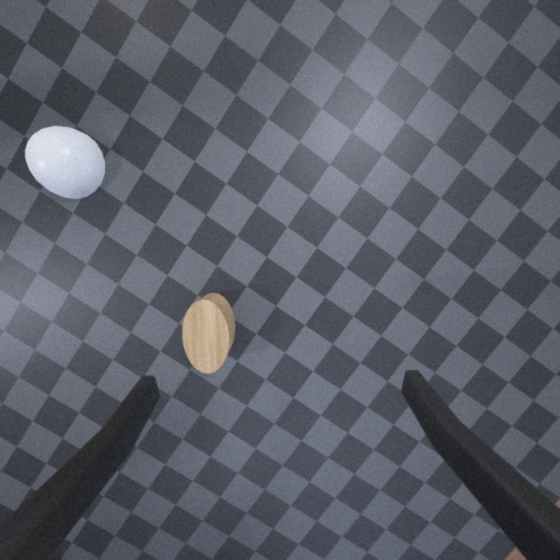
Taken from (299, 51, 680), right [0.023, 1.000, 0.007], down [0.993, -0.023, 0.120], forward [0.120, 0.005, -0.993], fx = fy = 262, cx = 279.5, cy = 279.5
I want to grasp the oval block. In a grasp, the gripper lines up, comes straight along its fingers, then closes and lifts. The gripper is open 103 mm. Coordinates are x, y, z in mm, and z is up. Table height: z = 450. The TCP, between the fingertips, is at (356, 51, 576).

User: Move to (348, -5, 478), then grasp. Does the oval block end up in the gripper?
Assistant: Yes

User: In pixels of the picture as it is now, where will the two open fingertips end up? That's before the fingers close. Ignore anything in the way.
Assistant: (142, 313) and (273, 310)

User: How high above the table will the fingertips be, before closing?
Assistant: 28 mm

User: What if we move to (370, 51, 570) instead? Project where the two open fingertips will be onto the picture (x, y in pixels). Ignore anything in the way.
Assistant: (166, 408) and (395, 403)

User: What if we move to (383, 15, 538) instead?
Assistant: (129, 397) and (307, 393)

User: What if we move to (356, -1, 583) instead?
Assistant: (19, 399) and (280, 393)

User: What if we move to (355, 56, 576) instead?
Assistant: (170, 383) and (415, 378)
